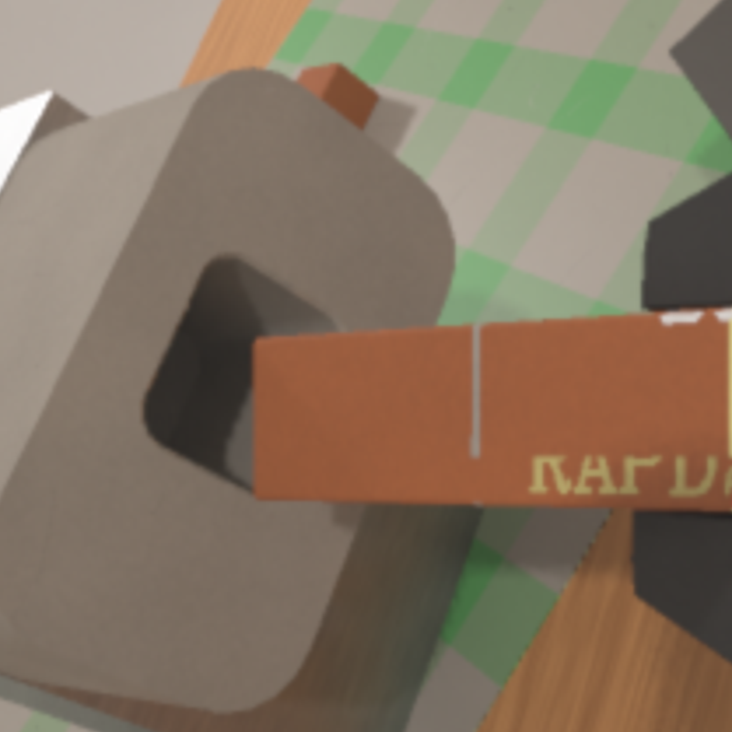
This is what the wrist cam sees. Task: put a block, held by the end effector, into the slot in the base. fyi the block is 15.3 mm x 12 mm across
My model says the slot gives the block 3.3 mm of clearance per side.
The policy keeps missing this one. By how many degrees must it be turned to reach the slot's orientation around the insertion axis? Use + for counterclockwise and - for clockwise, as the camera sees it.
-25.9°
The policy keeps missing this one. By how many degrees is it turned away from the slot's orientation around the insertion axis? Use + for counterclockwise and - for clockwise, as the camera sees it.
25.9°
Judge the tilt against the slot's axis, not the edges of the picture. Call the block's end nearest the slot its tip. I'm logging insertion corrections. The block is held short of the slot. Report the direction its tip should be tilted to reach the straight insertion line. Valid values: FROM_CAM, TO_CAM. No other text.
FROM_CAM
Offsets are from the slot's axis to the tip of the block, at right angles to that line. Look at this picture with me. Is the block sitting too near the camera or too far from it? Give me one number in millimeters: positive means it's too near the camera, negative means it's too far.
+4.4 mm
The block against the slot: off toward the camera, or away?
toward the camera
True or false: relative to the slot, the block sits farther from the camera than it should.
False
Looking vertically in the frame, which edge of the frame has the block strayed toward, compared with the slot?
The bottom edge
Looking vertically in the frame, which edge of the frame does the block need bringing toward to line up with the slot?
The top edge
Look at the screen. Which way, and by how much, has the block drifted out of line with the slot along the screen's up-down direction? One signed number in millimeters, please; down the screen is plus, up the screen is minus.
+4.8 mm
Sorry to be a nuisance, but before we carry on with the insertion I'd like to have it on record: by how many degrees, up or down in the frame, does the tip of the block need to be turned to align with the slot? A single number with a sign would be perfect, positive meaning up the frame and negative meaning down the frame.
-2.0°
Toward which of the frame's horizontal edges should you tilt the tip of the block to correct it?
Toward the bottom edge
